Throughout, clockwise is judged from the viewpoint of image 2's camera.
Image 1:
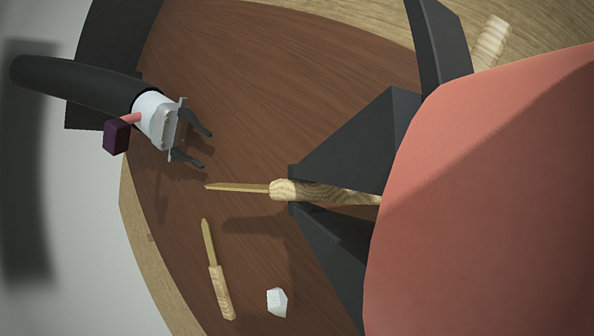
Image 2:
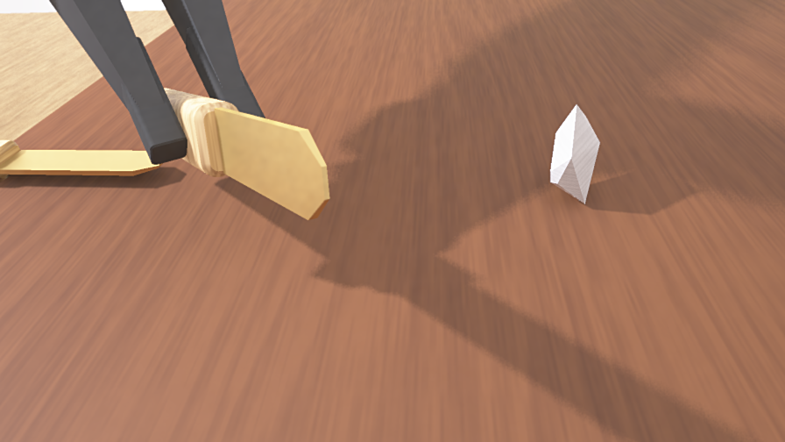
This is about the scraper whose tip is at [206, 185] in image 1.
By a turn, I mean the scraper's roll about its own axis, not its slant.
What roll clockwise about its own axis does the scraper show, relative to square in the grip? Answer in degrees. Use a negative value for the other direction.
6.6
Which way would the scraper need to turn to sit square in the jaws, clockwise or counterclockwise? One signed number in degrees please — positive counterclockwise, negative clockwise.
6.6
